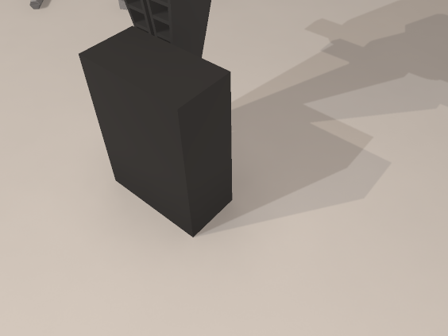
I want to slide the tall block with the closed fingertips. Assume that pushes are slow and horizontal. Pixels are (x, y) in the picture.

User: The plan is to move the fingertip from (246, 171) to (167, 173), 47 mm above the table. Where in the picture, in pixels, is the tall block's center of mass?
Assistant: (163, 134)

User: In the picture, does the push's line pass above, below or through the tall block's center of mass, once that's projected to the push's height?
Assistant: Below it

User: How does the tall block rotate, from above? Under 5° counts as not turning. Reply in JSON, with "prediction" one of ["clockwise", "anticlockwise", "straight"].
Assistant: {"prediction": "clockwise"}
